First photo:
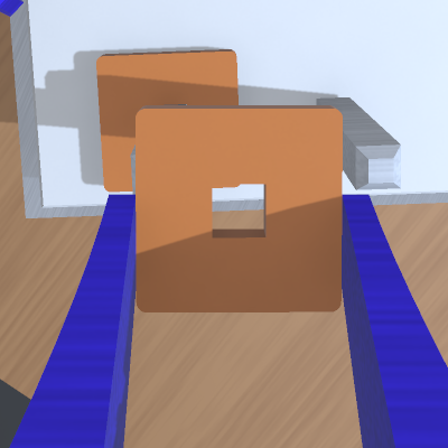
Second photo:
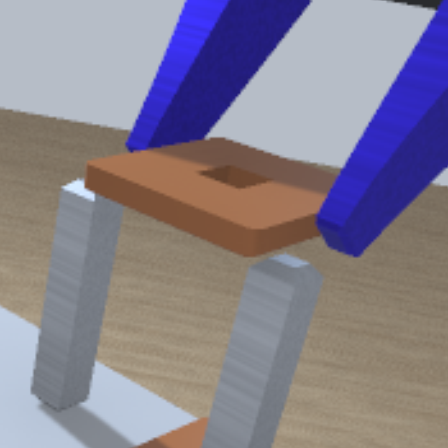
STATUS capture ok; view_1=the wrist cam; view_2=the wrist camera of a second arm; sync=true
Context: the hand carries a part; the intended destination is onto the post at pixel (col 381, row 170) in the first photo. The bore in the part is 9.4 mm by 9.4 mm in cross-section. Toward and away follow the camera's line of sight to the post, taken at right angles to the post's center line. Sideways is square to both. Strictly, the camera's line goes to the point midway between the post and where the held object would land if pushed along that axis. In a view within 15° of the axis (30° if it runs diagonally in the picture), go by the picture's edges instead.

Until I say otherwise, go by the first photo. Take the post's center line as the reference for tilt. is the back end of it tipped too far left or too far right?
right
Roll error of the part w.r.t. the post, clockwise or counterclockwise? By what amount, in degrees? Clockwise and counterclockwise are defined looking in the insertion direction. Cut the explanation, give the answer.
clockwise, 2.3°
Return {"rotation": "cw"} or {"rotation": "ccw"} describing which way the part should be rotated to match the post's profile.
{"rotation": "ccw"}
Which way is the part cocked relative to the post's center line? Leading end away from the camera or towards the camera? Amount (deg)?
away, 3.9°
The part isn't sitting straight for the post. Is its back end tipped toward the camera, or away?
Toward
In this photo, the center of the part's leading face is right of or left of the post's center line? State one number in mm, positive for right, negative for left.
-27
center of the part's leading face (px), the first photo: (237, 203)
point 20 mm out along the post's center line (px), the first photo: (416, 212)
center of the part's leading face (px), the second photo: (229, 202)
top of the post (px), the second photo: (95, 182)
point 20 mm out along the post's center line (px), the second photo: (114, 71)
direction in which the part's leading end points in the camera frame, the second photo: [-0.08, 0.86, 0.51]
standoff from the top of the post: 4 mm
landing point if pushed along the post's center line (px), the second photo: (224, 226)
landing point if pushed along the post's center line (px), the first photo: (236, 194)
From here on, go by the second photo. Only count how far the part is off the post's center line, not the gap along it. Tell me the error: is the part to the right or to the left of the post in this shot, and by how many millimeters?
To the right, 24 millimeters
